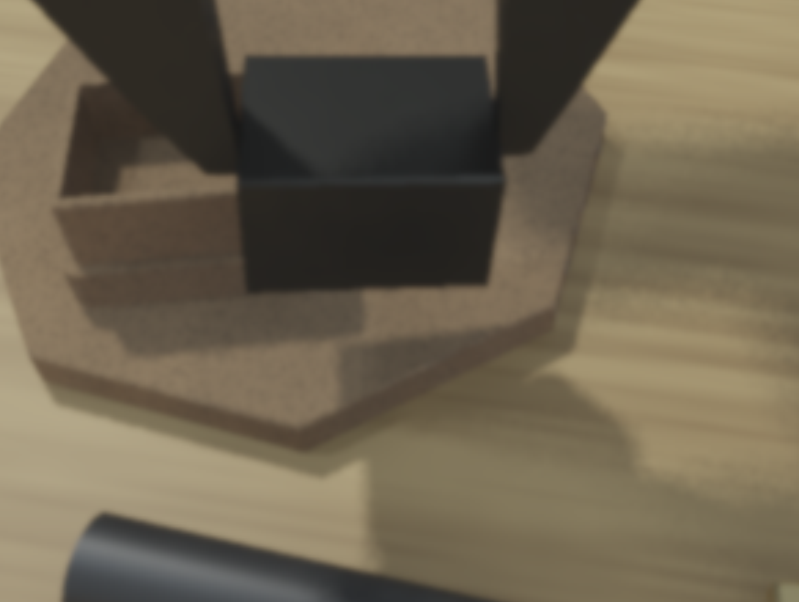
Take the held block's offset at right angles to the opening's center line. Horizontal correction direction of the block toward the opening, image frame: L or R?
L
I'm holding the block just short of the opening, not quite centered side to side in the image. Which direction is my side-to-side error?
Rightward.
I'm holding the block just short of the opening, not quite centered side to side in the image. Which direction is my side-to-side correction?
Leftward.
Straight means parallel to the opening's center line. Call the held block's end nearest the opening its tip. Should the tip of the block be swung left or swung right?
It should be swung right.
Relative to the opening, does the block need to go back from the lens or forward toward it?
Back from the lens, 26 mm.
